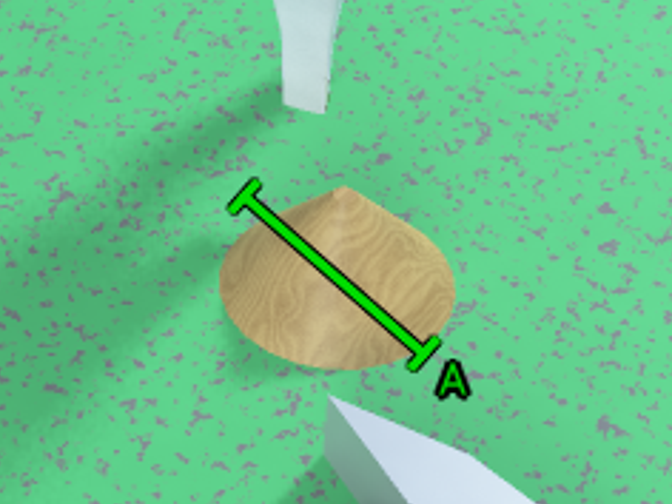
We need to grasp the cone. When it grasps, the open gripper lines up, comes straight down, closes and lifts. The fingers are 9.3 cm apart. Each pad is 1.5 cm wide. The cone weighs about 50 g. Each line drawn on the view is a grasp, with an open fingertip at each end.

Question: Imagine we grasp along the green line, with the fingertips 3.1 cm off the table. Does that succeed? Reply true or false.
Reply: false
